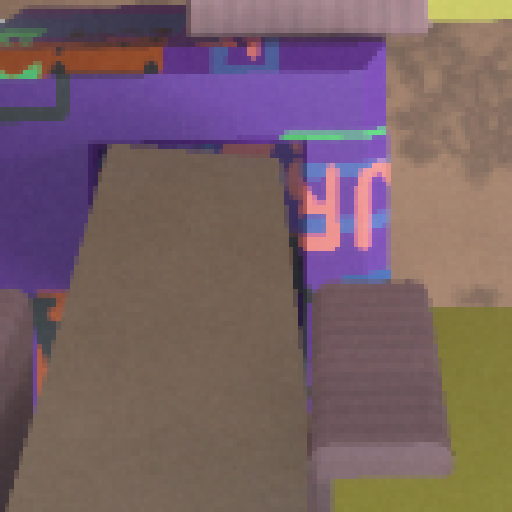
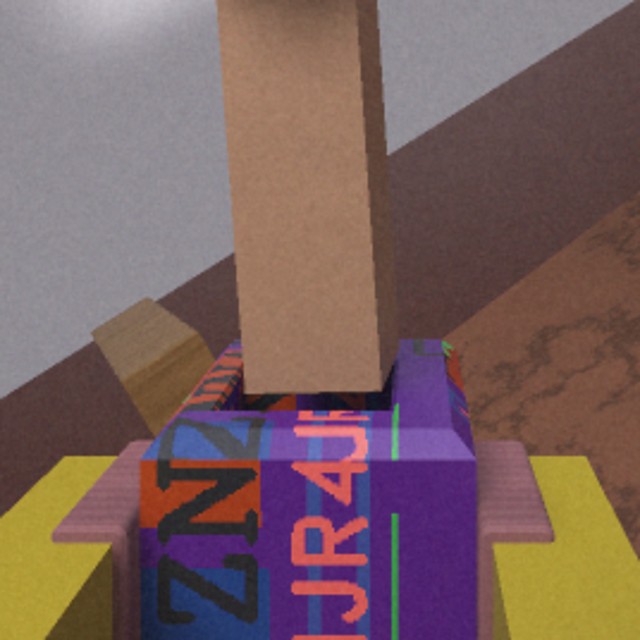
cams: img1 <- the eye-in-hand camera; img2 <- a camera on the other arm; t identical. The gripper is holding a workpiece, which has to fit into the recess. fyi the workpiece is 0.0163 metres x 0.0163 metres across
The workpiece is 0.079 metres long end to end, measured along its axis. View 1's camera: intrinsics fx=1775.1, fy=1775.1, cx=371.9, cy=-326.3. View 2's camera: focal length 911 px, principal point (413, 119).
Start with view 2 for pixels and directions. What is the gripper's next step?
Tilt the workpiece's rear end 4 deg to the right, pivoting on its tip. Turn it 7 deg anticlockwise, as seen from its rear end. Move the workpiece 1.8 mm to the left. Then slide it straight in.

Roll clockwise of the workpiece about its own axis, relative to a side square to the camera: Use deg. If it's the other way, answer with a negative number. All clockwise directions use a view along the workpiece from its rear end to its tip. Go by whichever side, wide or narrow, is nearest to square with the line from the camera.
+13
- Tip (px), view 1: (185, 235)
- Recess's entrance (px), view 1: (198, 250)
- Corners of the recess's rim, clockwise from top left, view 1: (94, 148), (299, 143), (302, 353), (95, 359)
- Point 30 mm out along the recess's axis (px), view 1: (178, 340)
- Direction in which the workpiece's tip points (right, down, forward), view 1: [-0.08, 0.02, 1.00]
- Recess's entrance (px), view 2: (313, 382)
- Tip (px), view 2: (327, 370)
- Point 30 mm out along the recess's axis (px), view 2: (312, 142)
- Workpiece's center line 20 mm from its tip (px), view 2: (316, 213)
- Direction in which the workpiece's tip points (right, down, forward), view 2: [0.06, 1.00, 0.05]
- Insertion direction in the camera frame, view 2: [0.00, 1.00, 0.02]
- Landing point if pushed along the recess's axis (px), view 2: (327, 379)
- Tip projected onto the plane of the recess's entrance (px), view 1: (186, 233)

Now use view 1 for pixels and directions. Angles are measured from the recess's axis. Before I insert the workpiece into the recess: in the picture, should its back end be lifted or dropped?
Lifted
